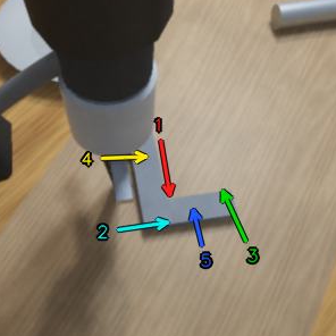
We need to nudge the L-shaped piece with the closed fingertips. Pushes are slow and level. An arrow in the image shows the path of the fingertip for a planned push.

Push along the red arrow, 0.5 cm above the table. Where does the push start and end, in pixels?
From (160, 141) to (169, 194)

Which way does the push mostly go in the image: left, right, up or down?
down

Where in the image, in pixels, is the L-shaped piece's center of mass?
(168, 190)

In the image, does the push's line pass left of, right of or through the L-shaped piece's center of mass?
Through it

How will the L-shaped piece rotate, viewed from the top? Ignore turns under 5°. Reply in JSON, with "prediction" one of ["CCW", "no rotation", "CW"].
{"prediction": "no rotation"}
